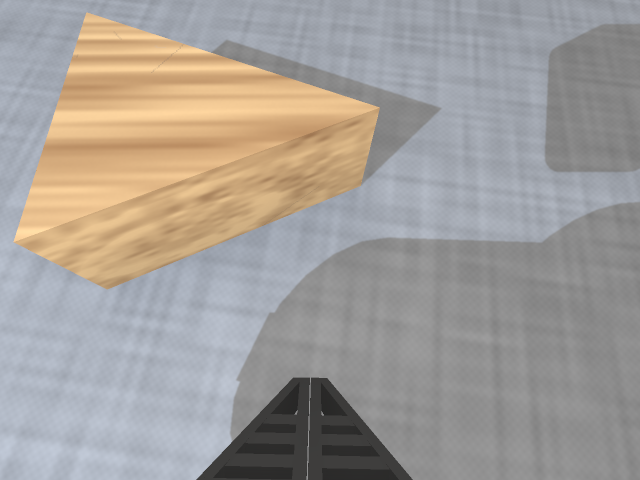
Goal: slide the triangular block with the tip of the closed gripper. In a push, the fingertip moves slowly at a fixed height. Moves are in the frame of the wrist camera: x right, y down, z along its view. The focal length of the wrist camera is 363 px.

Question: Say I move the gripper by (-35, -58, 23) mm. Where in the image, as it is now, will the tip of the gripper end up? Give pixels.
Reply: (187, 147)

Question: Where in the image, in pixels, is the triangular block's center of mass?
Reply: (189, 155)

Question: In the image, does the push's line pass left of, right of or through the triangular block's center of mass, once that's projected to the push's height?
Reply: Through it

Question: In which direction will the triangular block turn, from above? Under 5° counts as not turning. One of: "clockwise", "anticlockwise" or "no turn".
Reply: no turn
